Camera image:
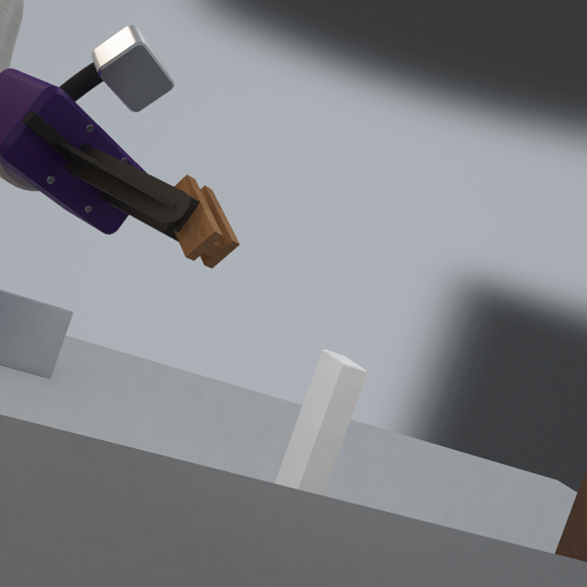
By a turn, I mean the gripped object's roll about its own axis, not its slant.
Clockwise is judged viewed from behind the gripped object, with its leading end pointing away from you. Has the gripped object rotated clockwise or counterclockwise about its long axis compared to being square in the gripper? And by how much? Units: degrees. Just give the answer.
13 degrees clockwise

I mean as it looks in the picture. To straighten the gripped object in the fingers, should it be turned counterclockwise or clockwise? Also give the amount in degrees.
13 degrees clockwise

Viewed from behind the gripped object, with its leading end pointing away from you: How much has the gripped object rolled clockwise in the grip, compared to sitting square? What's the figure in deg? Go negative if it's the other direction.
13
